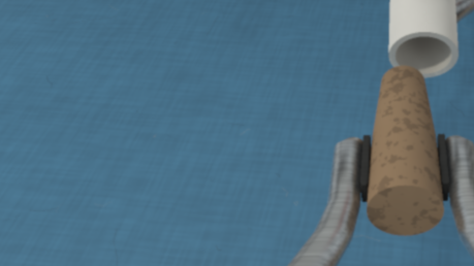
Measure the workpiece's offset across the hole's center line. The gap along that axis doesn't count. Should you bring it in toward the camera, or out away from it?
Out away from it

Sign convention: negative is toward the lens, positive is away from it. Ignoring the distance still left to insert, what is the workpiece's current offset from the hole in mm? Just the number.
-3.4

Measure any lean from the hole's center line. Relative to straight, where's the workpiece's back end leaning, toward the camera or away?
It's leaning toward the camera.

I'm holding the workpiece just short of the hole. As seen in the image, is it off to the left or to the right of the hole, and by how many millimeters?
To the left, 5.2 mm

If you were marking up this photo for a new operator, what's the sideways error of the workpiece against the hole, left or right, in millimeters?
Left, 5.2 mm

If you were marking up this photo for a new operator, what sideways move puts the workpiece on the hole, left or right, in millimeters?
Right, 5.2 mm
